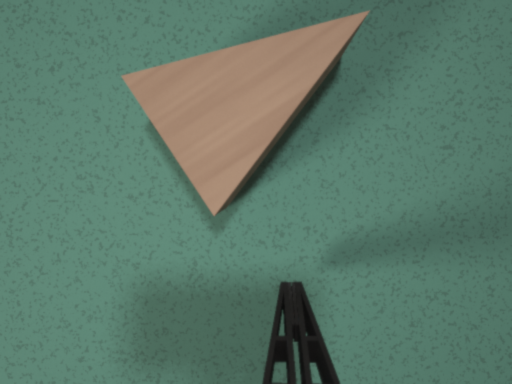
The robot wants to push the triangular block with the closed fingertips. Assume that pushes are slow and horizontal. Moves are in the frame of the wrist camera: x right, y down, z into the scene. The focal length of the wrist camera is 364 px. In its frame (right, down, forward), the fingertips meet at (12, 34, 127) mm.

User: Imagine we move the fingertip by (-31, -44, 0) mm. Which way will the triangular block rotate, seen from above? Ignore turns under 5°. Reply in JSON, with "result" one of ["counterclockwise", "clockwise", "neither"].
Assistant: {"result": "clockwise"}

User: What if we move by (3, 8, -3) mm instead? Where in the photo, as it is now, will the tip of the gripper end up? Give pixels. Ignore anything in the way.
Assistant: (298, 314)

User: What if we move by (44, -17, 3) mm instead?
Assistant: (411, 240)
